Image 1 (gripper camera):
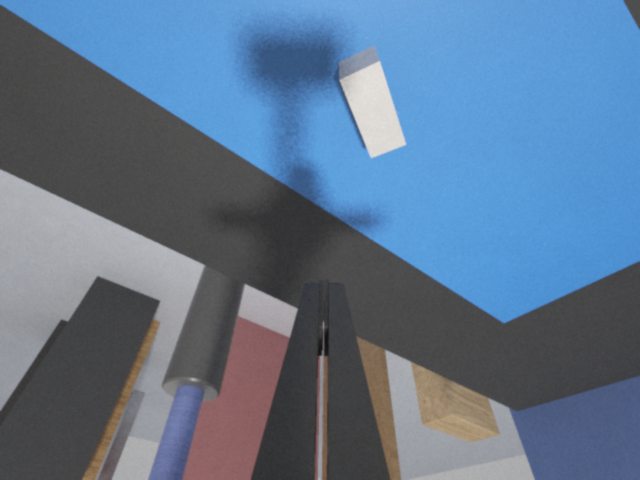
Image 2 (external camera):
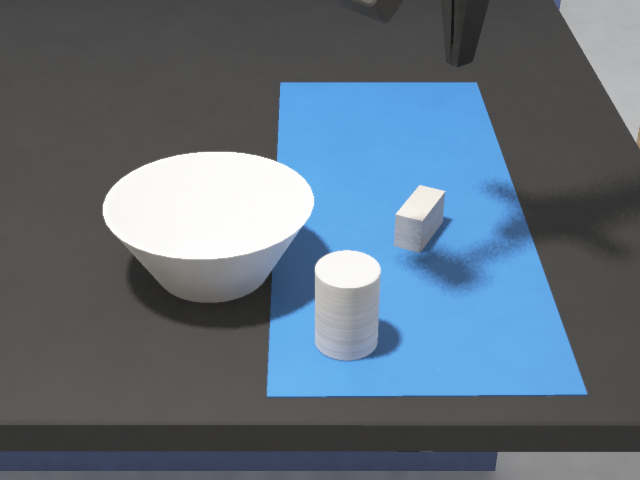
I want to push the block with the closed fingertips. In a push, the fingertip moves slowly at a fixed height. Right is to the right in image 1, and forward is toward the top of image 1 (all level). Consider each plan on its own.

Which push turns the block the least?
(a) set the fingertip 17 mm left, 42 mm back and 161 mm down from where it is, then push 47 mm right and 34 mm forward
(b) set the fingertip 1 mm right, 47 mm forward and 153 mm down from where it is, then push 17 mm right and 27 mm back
(b)
